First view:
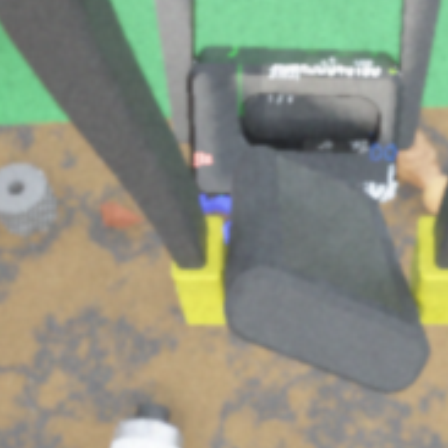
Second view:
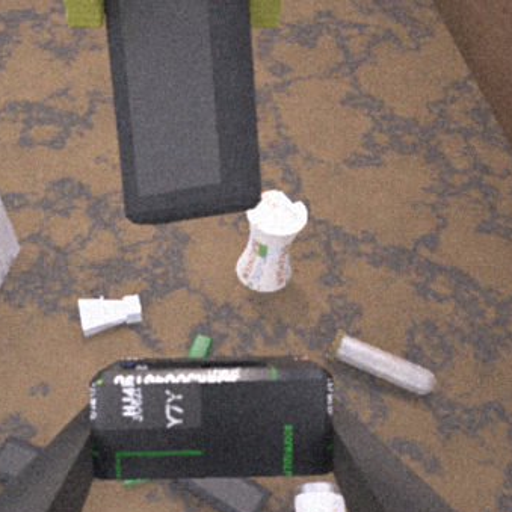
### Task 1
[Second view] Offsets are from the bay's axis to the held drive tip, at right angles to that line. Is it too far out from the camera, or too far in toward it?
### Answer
Too far out from the camera, 6 mm.
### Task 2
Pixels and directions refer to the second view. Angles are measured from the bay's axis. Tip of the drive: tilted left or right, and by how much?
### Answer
Right by 4°
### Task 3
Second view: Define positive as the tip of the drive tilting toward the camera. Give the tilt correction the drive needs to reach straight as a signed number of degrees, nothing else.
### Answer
2
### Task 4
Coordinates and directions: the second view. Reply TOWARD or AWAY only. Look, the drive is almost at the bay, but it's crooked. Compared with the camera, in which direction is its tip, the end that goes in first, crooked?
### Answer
AWAY
